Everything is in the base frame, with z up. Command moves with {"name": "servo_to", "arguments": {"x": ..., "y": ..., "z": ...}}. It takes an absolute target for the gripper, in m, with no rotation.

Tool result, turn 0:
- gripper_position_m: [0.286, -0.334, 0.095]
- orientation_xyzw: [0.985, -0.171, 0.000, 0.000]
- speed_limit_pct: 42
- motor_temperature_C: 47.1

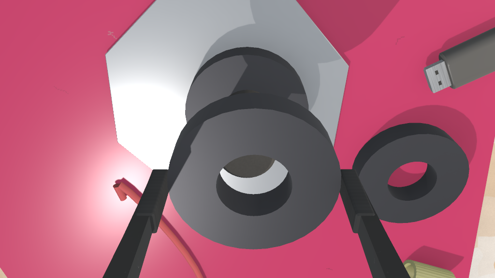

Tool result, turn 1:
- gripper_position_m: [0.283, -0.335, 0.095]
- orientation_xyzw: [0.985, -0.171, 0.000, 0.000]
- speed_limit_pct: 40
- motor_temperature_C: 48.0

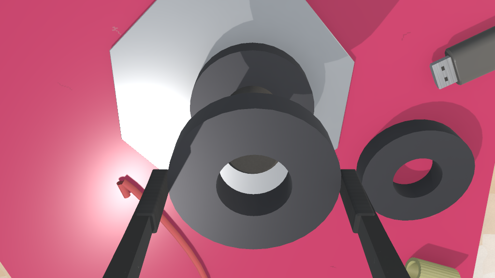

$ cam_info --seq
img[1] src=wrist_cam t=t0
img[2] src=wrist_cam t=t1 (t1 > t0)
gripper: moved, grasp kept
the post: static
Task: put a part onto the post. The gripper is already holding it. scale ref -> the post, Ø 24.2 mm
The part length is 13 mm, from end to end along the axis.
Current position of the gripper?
[0.283, -0.335, 0.095]
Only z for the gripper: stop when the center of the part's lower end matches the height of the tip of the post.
{"name": "servo_to", "arguments": {"x": 0.283, "y": -0.335, "z": 0.085}}
